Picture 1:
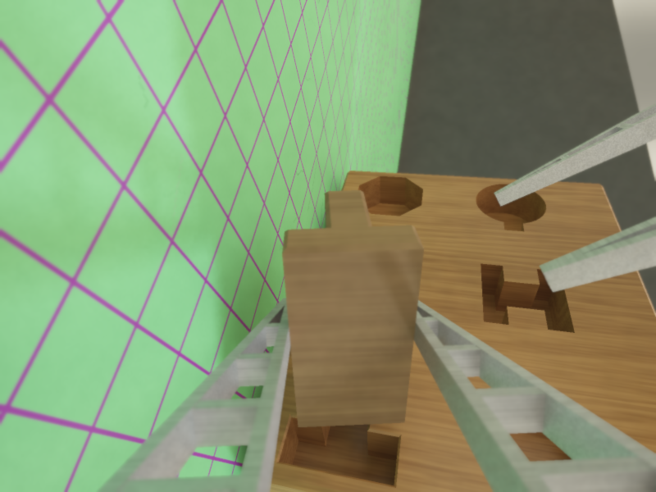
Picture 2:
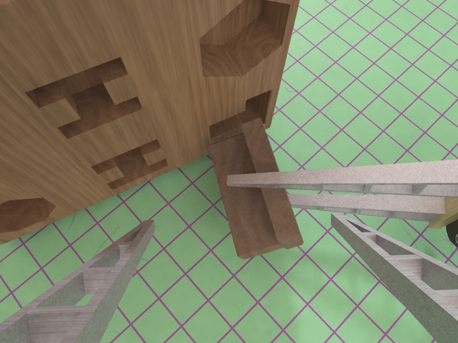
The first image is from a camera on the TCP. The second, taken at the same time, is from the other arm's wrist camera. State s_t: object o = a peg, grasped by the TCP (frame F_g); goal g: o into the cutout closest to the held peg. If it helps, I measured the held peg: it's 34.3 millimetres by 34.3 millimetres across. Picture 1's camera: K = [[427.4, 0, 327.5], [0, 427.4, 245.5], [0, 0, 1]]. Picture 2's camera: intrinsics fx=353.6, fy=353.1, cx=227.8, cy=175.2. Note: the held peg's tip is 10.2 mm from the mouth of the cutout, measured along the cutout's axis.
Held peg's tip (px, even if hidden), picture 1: x=347, y=385
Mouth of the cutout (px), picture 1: x=345, y=416
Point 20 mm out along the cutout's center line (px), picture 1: x=342, y=387
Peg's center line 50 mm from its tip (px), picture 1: x=347, y=269
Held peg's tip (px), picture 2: x=237, y=138
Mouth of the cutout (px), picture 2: x=239, y=120
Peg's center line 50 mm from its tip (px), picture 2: x=261, y=217
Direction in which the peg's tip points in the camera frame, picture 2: [-0.25, -0.90, 0.36]
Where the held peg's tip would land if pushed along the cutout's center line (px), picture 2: x=229, y=125
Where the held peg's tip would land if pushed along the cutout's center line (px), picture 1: x=348, y=399
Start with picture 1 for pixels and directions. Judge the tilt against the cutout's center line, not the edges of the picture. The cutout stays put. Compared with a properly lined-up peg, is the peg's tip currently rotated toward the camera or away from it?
The tip is rotated 11° toward the camera.
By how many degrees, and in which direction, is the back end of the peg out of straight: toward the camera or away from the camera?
11°, away from the camera
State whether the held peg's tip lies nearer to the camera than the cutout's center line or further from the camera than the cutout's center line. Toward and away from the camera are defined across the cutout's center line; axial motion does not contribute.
Further
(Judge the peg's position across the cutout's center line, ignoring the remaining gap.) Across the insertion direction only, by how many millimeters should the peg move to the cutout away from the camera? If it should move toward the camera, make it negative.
-6 mm
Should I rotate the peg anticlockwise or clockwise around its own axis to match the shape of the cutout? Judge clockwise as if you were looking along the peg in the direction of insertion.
Clockwise
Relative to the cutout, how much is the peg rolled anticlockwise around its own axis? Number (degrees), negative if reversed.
15
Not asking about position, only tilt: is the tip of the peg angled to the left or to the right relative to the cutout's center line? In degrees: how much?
Left, 4°
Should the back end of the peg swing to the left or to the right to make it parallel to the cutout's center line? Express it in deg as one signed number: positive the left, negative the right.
4
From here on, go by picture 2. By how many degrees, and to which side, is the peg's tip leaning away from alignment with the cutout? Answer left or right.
11 degrees, right
